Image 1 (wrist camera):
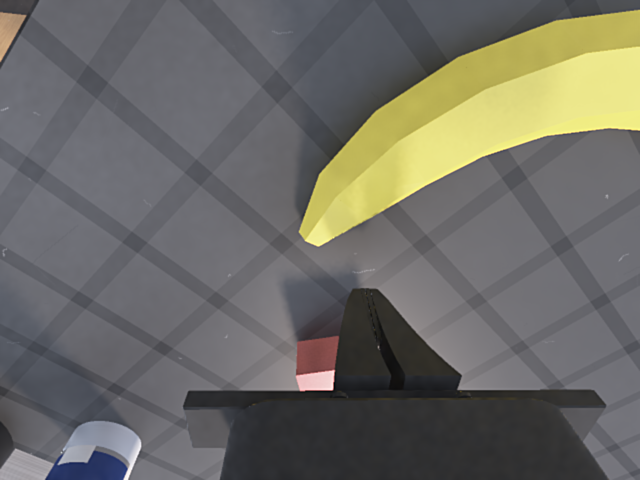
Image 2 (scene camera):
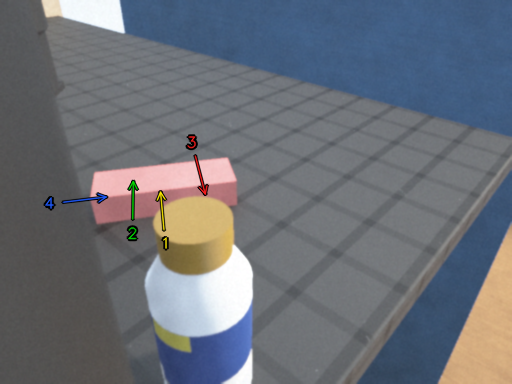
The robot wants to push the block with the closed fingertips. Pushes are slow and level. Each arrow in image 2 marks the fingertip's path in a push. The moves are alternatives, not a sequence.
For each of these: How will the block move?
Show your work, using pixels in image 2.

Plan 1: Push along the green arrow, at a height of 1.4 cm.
Center of mass: (166, 188)
Path: (132, 219) to (133, 181)
Looking along the push, its line passes 2.5 cm left of the center of mass.
Pushing on the left turns it clockwise.
Answer: It slides, and turns clockwise by about 35° (seen from above).

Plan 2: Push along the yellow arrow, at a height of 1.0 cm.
Center of mass: (166, 188)
Path: (163, 230) to (160, 192)
Looking along the push, its line passes 0.5 cm left of the center of mass.
Pushing on the left turns it clockwise.
Answer: It slides, and turns clockwise by about 15° (seen from above).
